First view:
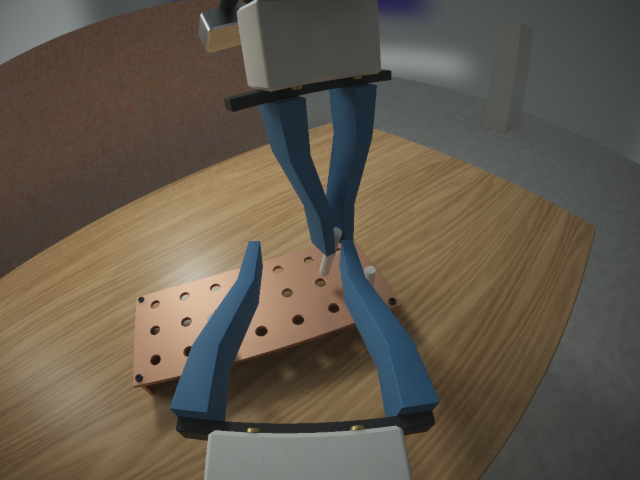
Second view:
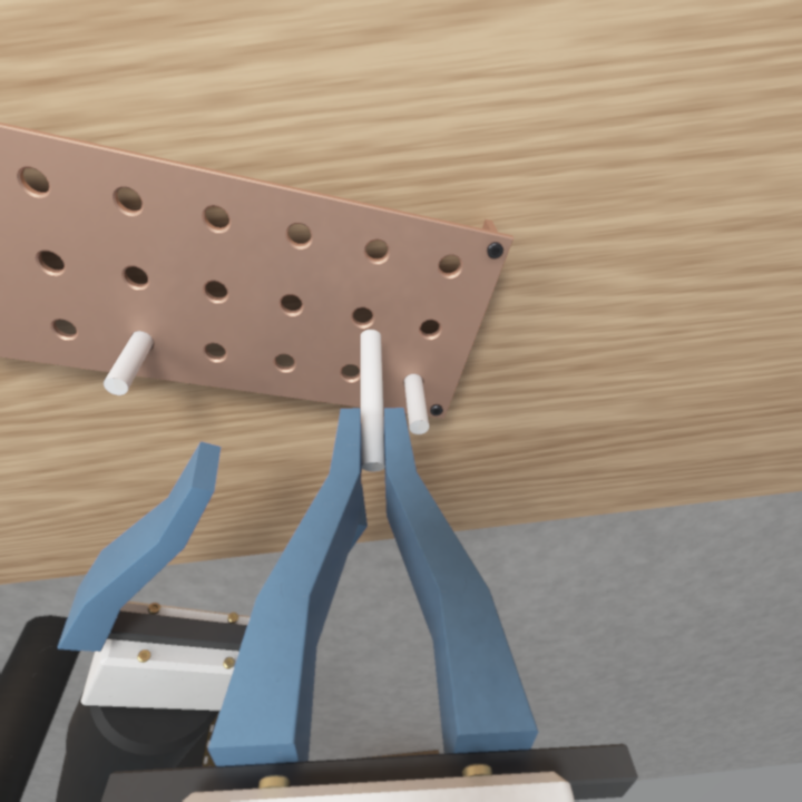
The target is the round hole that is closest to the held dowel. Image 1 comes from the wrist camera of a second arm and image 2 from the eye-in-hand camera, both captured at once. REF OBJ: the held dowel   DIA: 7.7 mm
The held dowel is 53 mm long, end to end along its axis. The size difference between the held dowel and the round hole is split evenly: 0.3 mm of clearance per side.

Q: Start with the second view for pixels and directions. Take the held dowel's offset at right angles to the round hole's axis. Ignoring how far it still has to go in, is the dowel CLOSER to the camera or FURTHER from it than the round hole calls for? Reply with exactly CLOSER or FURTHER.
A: FURTHER

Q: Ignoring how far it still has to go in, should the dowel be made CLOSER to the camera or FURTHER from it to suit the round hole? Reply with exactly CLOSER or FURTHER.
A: CLOSER

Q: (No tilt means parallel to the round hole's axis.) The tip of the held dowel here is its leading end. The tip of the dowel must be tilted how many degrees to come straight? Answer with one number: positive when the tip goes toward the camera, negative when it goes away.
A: -19°

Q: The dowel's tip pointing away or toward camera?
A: toward

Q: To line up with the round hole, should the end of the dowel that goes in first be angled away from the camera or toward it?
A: away

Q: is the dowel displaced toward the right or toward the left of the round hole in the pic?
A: toward the right
